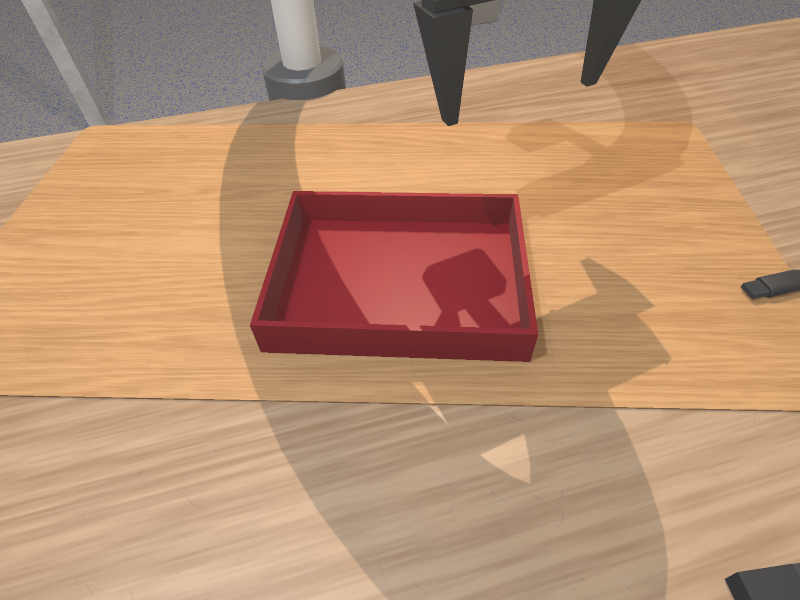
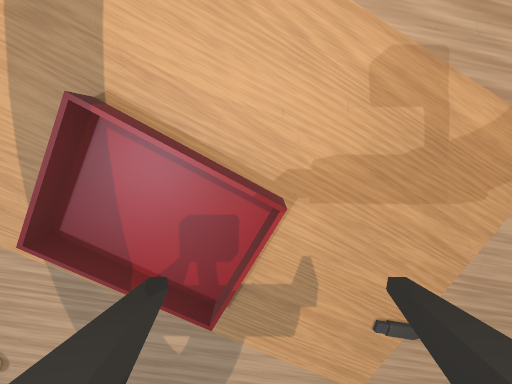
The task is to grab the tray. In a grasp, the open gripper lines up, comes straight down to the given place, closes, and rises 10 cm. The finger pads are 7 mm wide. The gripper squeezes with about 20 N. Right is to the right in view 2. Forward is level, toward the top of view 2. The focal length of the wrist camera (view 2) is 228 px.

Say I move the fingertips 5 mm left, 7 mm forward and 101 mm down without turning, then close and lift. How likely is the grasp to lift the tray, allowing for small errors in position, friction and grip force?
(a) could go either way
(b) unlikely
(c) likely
c

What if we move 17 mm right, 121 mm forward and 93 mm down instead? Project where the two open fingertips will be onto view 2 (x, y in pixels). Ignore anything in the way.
[223, 44] and [361, 44]

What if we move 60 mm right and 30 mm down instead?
[295, 248] and [464, 248]

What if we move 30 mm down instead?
[187, 247] and [356, 248]

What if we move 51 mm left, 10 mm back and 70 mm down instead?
[134, 233] and [263, 233]

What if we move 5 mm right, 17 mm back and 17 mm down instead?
[192, 291] and [374, 291]

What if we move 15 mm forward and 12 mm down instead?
[173, 239] and [377, 239]

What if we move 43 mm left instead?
[68, 283] and [289, 283]

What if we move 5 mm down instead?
[172, 275] and [380, 275]
